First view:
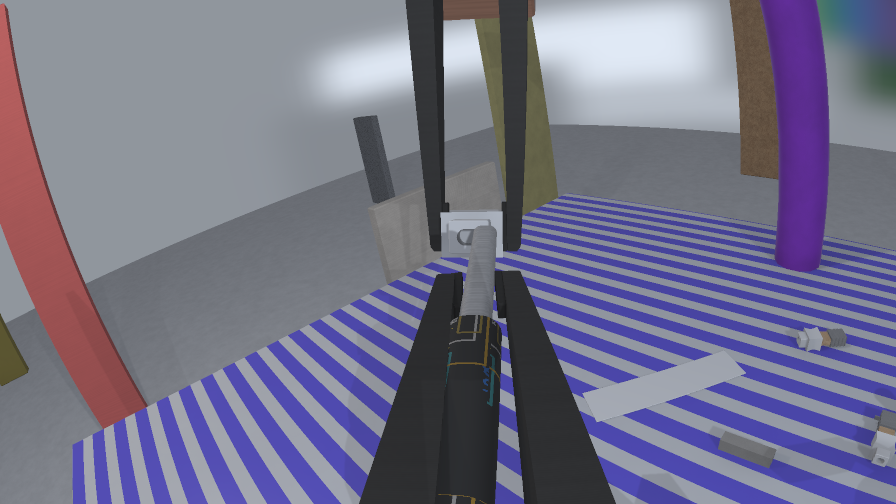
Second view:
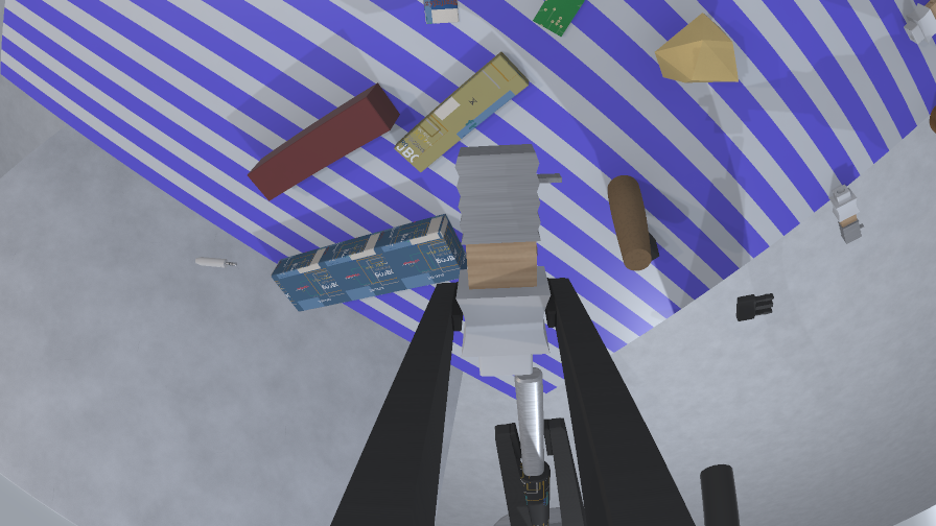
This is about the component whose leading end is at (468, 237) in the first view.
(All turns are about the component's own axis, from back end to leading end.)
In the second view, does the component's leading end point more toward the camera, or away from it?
Away
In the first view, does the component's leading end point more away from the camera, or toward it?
Toward
